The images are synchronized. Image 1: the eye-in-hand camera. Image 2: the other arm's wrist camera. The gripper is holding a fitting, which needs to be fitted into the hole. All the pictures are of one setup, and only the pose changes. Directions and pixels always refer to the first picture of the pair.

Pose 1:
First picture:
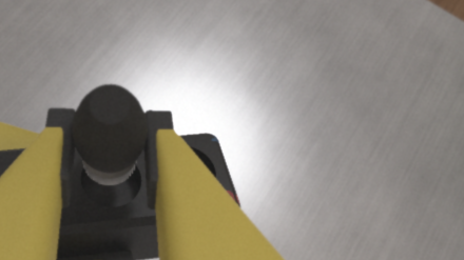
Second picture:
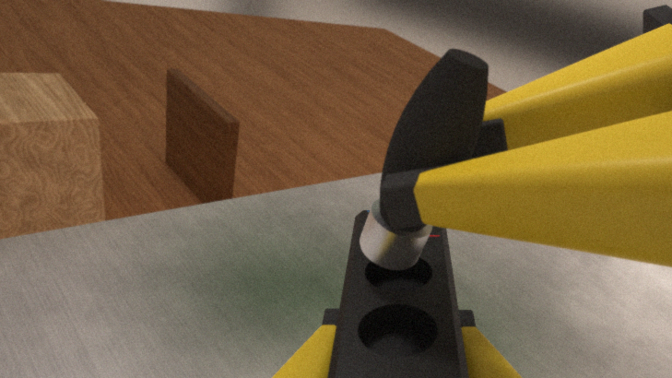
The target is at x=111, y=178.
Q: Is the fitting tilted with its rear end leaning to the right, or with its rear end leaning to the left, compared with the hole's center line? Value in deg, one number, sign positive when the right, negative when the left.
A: -1.3

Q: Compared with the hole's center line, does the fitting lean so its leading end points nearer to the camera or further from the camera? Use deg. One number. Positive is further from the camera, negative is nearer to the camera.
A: 19.5

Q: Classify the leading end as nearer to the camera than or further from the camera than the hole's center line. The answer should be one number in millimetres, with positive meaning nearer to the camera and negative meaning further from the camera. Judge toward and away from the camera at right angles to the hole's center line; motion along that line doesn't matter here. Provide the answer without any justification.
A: -2
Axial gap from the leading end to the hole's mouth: 6 mm

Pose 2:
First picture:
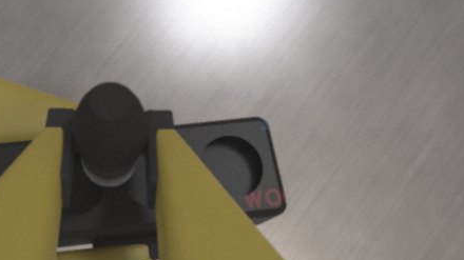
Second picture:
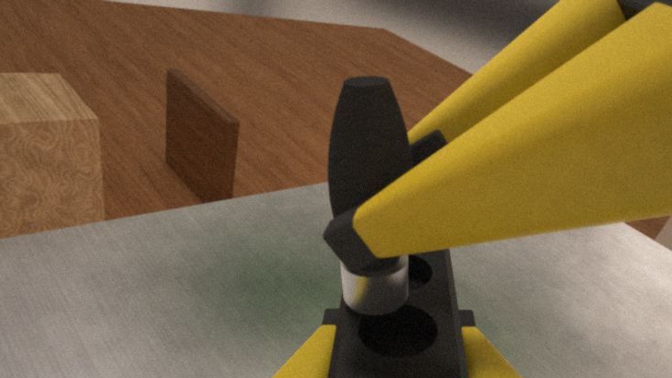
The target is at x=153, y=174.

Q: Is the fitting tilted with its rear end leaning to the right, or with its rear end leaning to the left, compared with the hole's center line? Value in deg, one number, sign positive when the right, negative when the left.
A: 0.1

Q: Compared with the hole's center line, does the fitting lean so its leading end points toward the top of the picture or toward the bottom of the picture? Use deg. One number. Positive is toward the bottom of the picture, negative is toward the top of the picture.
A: 1.2

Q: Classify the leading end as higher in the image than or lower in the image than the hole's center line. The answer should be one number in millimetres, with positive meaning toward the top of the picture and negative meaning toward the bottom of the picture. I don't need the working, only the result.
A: 4
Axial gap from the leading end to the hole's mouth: 1 mm
